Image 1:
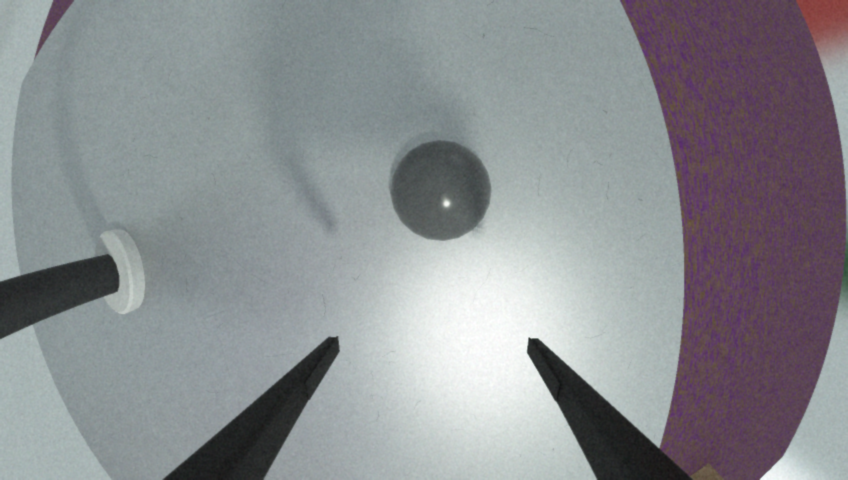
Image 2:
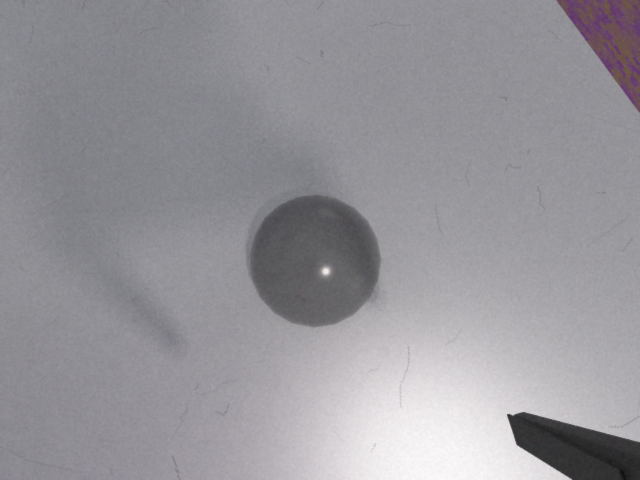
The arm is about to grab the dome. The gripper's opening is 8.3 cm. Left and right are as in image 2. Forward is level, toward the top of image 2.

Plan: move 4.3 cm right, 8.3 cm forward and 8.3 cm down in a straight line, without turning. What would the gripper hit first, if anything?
The dome
